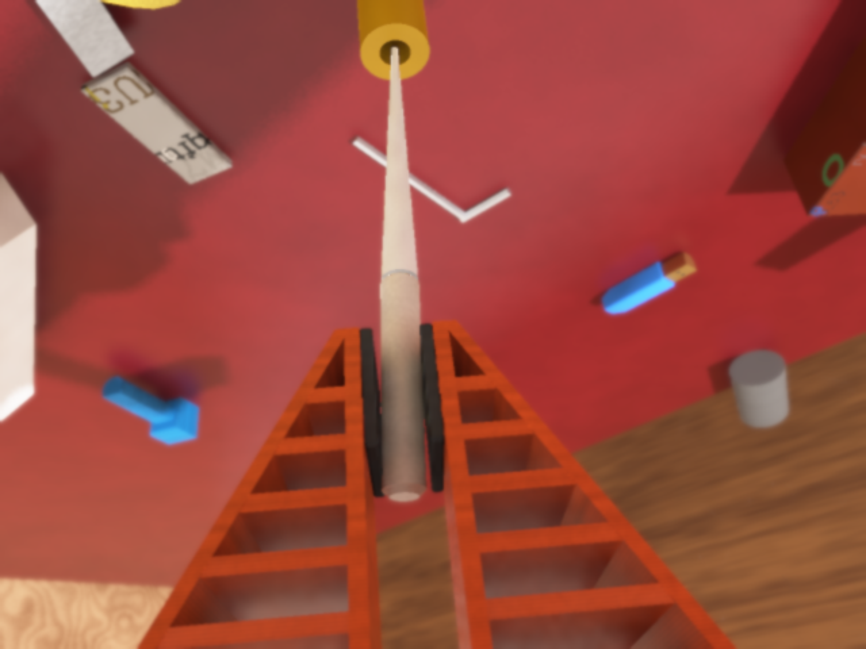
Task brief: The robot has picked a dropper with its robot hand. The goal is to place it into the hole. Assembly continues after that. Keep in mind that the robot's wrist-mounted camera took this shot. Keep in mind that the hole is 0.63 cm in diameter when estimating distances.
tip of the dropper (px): [394, 49]
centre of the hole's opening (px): [395, 53]
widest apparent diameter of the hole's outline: 32 px
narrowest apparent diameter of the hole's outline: 26 px
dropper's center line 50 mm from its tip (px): [399, 256]
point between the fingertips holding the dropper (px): [398, 357]
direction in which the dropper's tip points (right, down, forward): [-0.03, -0.86, 0.50]
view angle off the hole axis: 40 deg
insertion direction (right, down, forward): [-0.08, -0.86, 0.50]
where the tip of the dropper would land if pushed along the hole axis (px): [394, 48]
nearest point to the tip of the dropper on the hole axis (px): [395, 53]
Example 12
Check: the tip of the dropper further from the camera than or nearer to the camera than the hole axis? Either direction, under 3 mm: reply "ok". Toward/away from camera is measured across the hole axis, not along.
ok
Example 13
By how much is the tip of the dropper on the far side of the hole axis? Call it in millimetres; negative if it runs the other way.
-1.0
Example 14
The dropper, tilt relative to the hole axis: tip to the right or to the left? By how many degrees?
right, 3 deg
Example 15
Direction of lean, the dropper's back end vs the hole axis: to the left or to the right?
left
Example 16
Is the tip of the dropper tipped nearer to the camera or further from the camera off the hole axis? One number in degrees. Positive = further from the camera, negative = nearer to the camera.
0
